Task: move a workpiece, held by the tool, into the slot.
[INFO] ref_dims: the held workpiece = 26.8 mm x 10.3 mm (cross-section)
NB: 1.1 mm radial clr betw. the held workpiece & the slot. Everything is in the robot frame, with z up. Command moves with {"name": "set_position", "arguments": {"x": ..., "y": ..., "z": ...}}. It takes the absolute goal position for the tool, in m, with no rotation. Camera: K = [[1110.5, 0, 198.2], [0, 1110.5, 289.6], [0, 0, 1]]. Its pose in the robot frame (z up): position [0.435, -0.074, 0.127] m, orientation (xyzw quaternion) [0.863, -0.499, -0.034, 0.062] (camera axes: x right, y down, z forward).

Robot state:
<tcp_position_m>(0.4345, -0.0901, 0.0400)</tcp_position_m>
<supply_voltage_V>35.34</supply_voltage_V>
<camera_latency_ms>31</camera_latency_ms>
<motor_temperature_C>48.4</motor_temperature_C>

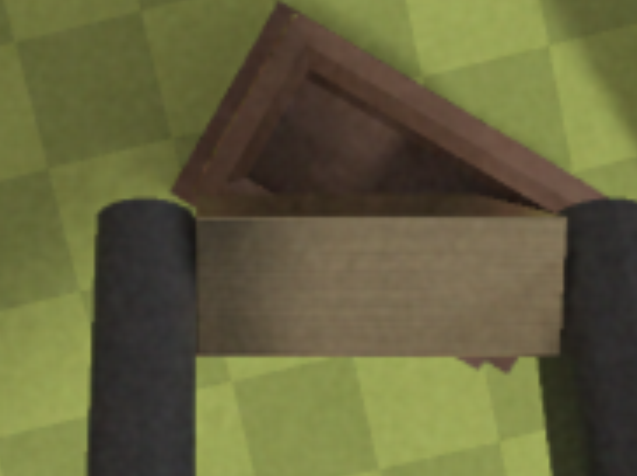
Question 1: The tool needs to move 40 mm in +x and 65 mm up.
{"name": "set_position", "arguments": {"x": 0.4745, "y": -0.0901, "z": 0.1050}}
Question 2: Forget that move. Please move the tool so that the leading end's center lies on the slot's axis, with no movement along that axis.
{"name": "set_position", "arguments": {"x": 0.4421, "y": -0.0939, "z": 0.0400}}
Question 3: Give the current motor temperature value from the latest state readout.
48.4 C
